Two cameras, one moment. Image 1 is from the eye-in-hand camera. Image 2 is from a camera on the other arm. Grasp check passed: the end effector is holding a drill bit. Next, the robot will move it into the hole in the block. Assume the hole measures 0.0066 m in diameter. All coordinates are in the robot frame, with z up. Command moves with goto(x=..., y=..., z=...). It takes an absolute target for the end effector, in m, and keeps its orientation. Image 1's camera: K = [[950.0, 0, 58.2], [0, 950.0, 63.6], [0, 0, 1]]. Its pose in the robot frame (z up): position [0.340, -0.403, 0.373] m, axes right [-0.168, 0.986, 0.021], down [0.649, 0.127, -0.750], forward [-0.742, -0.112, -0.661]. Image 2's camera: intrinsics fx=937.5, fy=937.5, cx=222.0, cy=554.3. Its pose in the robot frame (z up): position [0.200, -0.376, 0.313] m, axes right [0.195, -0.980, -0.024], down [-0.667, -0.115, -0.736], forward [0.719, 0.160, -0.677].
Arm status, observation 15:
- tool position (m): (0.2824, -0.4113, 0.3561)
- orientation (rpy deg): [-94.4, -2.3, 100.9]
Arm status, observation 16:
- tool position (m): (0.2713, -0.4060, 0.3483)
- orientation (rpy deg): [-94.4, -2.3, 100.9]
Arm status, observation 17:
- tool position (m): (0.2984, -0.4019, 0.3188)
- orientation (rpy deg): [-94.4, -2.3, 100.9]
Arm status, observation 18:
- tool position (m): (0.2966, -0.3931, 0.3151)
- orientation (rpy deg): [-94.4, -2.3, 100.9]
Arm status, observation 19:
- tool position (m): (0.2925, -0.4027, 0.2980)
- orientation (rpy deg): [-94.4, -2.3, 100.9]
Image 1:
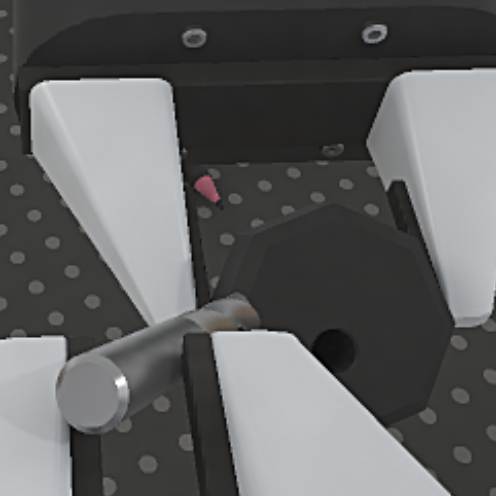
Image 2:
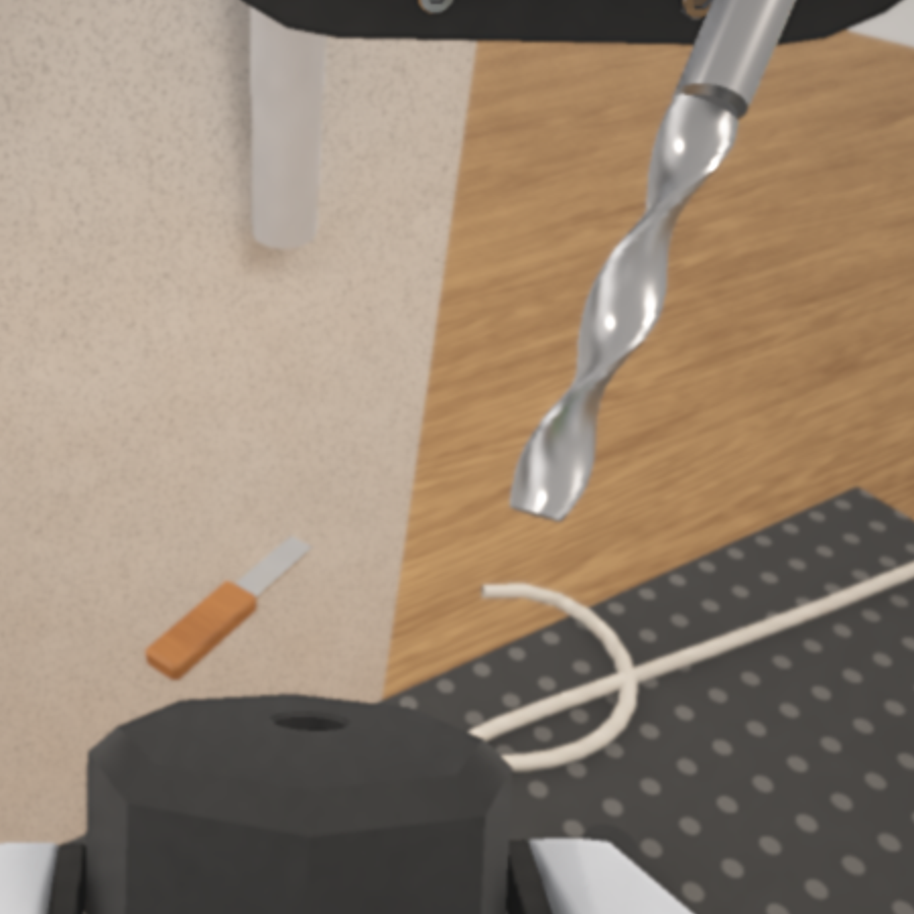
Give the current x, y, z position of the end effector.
(0.2925, -0.4027, 0.2980)
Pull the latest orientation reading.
[-94.4, -2.3, 100.9]
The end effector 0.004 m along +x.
goto(x=0.2965, y=-0.4027, z=0.2980)
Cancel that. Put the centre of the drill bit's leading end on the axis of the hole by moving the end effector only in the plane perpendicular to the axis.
goto(x=0.2954, y=-0.3845, z=0.2938)
